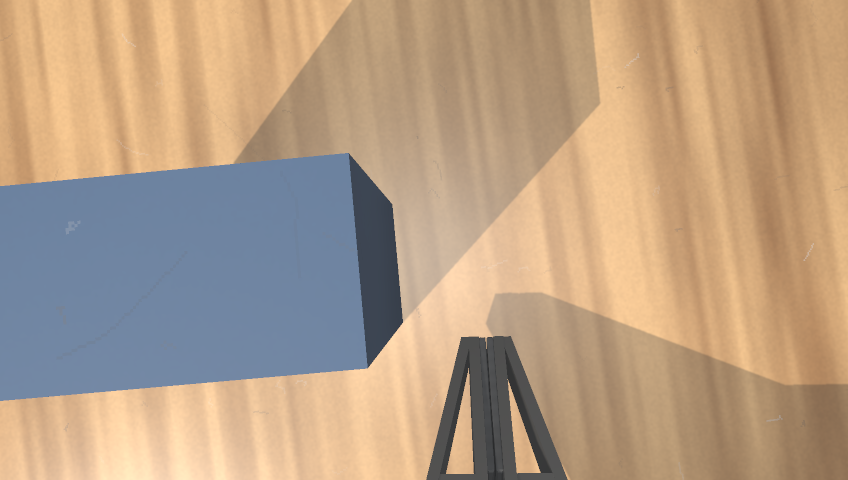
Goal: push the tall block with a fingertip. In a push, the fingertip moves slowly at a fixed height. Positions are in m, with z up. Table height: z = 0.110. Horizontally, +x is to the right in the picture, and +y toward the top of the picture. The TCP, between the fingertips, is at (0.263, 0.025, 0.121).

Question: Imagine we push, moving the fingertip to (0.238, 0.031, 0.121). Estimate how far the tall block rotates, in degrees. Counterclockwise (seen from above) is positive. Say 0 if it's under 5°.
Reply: -9

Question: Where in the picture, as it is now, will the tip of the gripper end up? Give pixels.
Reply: (341, 313)
